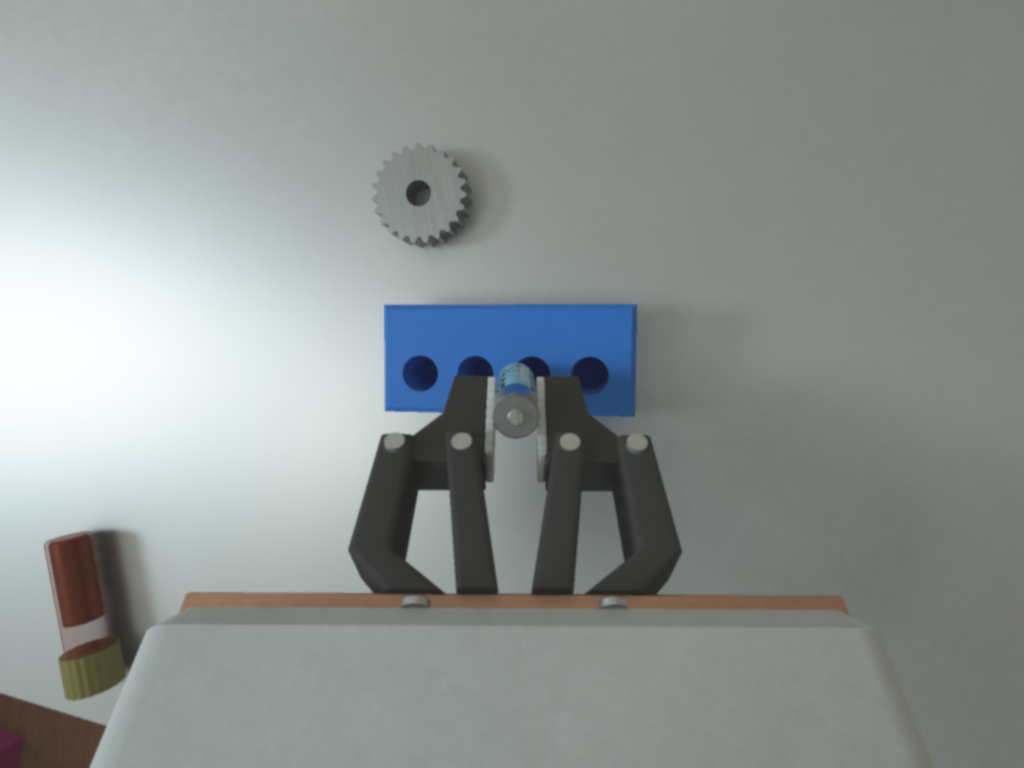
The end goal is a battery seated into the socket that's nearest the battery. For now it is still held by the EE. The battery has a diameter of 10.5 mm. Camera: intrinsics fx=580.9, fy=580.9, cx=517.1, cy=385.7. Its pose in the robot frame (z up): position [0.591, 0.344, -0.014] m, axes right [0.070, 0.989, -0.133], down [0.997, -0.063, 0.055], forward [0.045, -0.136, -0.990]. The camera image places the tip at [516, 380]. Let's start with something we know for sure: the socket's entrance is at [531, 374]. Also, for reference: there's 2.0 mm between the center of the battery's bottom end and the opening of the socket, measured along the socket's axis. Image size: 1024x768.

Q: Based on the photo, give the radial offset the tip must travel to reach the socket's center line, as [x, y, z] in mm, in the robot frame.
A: [-1.2, 4.5, 0.0]
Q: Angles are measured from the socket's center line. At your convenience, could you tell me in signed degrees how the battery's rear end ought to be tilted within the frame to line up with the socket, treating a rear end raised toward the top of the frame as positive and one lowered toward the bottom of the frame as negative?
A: +7.9°
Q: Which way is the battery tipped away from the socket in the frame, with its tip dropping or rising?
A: rising
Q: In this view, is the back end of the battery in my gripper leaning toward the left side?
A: No
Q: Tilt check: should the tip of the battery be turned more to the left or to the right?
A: right
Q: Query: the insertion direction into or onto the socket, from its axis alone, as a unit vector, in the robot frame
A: [0.00, 0.00, -1.00]
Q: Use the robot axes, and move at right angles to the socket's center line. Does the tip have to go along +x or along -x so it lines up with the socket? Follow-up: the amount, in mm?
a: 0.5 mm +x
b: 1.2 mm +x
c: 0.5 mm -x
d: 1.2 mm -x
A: d
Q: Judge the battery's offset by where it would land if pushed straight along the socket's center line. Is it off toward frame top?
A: No
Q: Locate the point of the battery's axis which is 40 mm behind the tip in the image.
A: [515, 412]
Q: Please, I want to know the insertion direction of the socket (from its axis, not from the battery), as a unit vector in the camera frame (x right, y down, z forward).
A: [0.13, -0.05, 0.99]
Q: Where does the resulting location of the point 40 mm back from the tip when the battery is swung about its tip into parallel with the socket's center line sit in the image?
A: [492, 388]
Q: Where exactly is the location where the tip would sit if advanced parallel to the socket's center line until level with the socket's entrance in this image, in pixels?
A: [517, 380]
